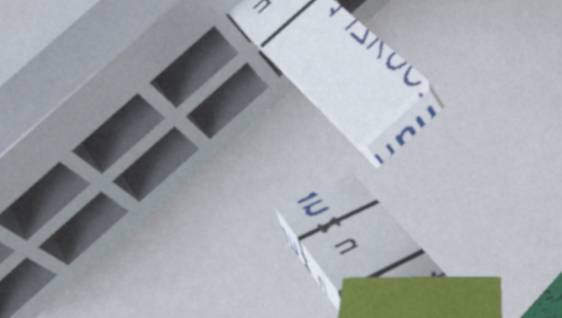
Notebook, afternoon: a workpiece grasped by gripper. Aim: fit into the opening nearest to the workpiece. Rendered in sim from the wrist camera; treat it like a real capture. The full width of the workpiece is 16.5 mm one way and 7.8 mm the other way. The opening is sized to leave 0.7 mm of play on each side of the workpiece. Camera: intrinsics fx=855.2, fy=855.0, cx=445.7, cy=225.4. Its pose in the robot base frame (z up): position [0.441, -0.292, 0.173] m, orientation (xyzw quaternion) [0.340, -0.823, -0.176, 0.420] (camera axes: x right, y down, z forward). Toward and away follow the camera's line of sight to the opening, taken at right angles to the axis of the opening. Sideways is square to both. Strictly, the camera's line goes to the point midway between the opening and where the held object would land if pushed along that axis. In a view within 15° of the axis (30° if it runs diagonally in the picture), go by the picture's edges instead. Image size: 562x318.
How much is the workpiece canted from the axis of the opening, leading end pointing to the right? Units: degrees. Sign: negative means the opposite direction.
1
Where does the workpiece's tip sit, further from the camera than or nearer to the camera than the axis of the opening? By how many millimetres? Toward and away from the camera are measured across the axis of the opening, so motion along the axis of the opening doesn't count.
further, 1 mm
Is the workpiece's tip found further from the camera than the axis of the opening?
yes
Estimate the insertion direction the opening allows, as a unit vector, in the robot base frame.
[0.00, 0.00, -1.00]
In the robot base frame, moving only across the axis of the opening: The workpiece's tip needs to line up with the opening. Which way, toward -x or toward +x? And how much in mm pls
+x, 1 mm
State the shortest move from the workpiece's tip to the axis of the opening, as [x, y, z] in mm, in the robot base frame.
[1.2, 0.0, 0.0]
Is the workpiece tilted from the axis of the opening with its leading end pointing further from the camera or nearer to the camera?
further
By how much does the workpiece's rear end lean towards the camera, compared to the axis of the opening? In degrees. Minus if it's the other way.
7
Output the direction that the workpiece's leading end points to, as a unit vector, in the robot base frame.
[-0.12, 0.00, -0.99]
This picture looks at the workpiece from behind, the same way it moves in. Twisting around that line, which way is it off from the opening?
Clockwise.
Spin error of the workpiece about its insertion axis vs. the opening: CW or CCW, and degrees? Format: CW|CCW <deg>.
CW 22
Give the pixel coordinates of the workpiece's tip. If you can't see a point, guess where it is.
(317, 203)
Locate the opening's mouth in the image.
(228, 101)
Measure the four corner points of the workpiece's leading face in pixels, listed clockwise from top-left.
(279, 208), (347, 176), (353, 199), (287, 231)
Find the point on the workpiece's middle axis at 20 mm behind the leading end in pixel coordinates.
(363, 260)
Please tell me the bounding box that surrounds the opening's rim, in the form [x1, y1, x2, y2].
[185, 61, 269, 139]
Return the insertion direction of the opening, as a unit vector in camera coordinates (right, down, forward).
[-0.57, -0.57, 0.59]
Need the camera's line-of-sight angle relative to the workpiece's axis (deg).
40 degrees
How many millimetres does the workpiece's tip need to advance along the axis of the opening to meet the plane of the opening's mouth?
39 mm
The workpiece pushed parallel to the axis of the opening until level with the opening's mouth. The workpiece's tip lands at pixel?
(231, 104)
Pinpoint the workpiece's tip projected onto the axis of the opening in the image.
(314, 201)
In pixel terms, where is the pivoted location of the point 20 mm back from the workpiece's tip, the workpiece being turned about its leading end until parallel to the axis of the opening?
(371, 265)
